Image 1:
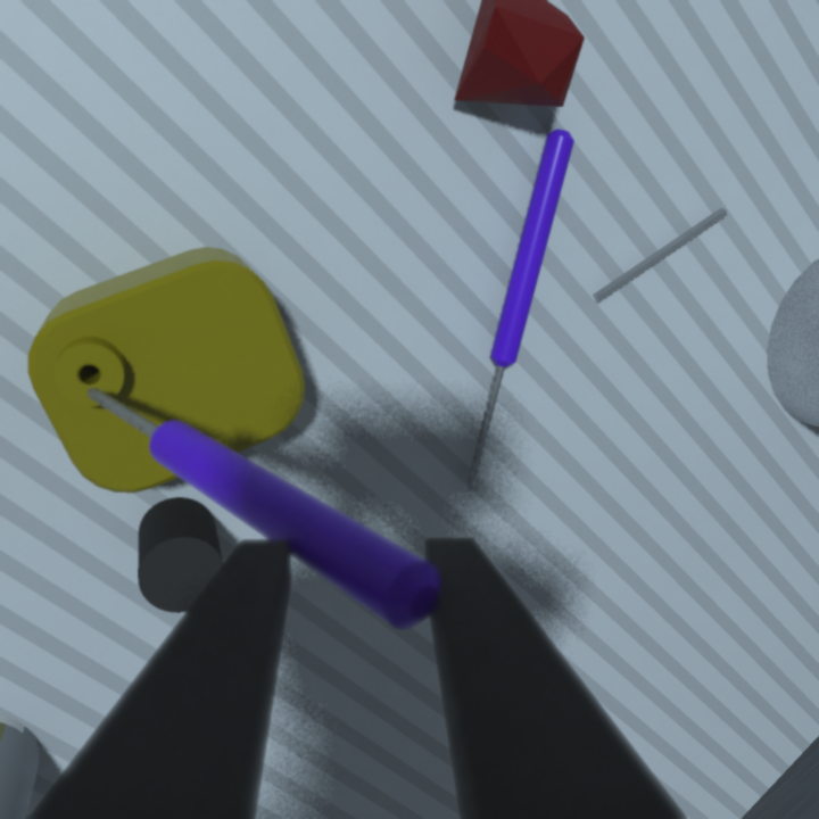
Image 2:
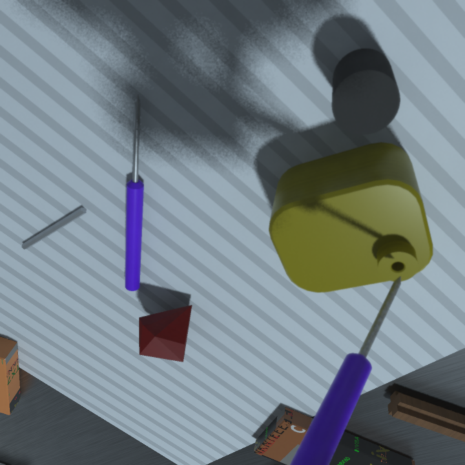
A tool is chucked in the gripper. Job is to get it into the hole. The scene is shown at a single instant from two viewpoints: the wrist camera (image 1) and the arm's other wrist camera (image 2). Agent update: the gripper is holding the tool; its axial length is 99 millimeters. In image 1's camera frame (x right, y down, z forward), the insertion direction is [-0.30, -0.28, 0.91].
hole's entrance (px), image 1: (89, 375)
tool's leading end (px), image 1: (88, 389)
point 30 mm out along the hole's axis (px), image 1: (78, 420)
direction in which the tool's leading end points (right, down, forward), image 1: [-0.63, -0.23, 0.75]
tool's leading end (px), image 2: (400, 276)
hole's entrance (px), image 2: (397, 267)
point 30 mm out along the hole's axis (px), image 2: (409, 335)
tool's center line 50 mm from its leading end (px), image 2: (342, 396)
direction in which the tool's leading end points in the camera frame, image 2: [0.53, -0.52, 0.67]
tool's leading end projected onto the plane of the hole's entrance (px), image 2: (398, 264)
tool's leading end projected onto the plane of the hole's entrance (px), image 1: (90, 381)
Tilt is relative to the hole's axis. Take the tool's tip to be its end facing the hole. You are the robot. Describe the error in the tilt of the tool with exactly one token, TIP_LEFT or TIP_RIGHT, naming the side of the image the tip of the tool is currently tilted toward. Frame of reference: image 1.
TIP_LEFT
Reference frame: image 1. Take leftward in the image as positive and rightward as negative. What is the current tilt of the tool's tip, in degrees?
21°
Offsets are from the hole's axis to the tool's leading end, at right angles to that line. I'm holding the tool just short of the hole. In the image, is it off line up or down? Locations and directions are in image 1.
down
